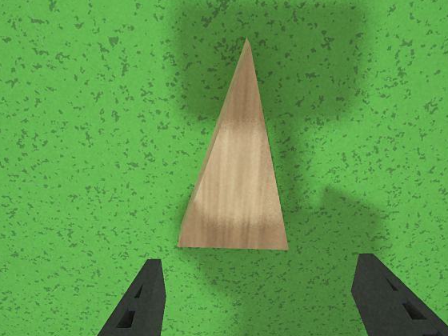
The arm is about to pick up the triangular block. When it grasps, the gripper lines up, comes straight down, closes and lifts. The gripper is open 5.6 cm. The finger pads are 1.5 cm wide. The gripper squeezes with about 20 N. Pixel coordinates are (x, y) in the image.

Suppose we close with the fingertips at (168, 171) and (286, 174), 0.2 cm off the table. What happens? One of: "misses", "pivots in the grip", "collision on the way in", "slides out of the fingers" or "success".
success
